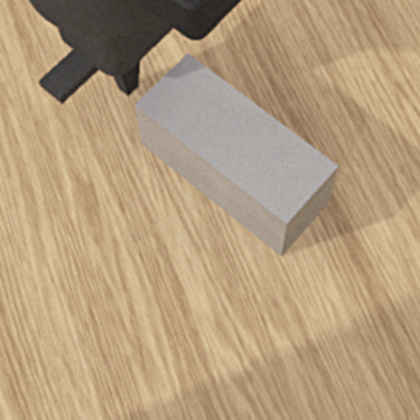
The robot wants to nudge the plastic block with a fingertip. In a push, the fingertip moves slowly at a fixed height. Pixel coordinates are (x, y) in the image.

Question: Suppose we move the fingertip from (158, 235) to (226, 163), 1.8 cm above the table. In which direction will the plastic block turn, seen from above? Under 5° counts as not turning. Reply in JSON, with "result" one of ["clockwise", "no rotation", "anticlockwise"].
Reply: {"result": "no rotation"}
